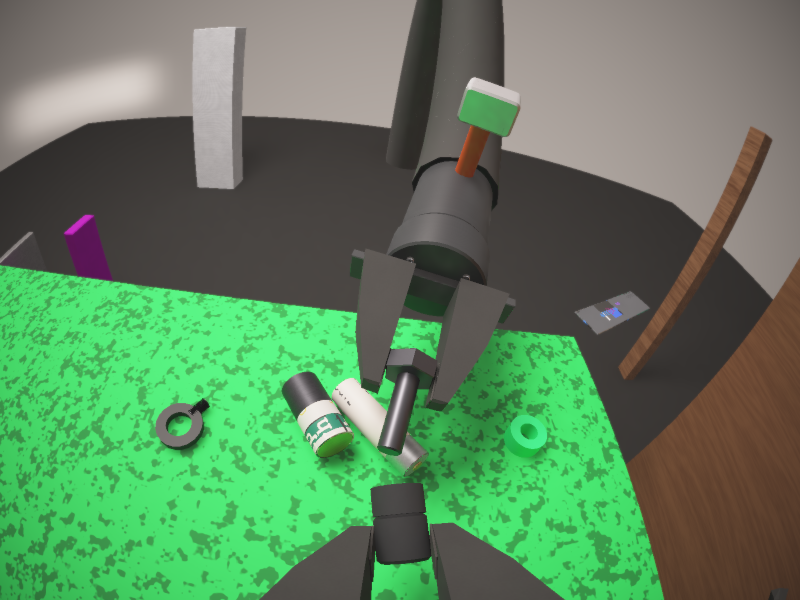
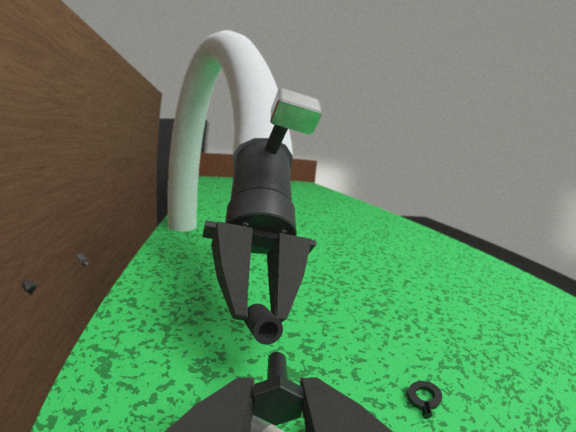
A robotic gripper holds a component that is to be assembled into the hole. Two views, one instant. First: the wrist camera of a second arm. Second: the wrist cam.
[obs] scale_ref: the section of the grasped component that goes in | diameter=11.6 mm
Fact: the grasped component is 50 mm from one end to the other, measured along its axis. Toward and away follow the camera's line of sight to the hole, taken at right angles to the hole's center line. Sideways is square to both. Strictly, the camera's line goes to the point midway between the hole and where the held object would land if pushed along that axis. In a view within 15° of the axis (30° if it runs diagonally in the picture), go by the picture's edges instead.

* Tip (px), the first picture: (388, 452)
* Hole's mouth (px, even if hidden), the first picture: (396, 487)
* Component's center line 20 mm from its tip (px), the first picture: (399, 413)
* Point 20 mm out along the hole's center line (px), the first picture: (392, 441)
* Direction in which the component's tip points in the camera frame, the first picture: [-0.23, 0.75, -0.62]
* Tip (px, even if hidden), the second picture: (277, 358)
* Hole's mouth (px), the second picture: (268, 330)
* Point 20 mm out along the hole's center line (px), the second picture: (278, 343)
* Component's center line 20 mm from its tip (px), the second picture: (277, 375)
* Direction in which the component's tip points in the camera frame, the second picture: [-0.05, -0.01, 1.00]
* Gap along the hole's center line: 18 mm
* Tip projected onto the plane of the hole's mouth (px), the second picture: (268, 346)
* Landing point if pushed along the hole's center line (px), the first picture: (392, 490)
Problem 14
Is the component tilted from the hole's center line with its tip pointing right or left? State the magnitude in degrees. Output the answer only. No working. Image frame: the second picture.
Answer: 16.7° right
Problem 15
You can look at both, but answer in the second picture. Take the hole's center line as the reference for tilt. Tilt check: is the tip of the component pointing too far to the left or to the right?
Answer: right
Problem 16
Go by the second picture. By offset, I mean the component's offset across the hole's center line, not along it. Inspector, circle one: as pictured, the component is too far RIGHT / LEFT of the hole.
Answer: Left
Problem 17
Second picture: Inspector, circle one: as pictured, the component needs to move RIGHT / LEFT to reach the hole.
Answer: Right
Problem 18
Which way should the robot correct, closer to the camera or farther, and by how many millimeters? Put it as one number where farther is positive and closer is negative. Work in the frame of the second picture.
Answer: -10 mm
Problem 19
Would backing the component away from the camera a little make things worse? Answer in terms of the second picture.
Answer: Yes
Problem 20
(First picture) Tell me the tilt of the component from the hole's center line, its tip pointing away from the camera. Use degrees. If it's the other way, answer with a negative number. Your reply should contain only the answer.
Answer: -3.8
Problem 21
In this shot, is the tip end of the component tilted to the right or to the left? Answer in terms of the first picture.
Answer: It's tilted to the left.
